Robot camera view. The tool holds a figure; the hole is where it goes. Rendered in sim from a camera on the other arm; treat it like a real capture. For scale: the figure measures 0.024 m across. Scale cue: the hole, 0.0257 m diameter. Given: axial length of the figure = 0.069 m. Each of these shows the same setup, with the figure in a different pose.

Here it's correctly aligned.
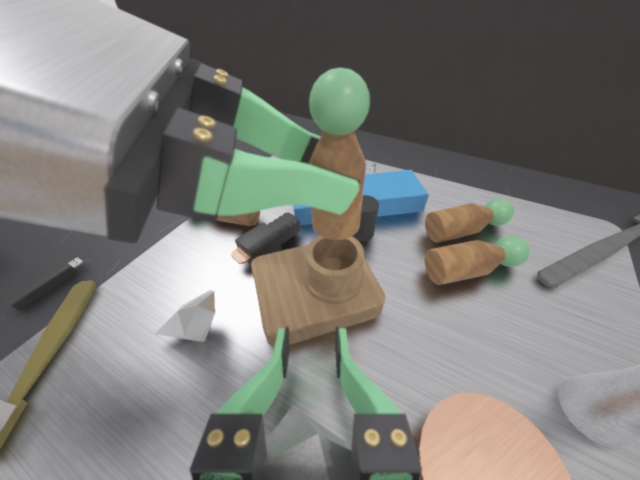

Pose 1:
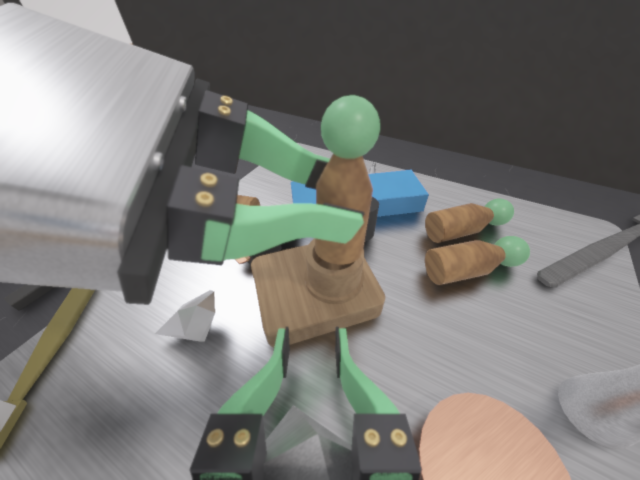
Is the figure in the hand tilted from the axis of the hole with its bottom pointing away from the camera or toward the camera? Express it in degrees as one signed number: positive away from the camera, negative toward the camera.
-6.9

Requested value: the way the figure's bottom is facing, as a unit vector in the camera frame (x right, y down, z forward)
[-0.03, 0.78, 0.63]

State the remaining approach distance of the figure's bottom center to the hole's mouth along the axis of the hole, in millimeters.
15 mm
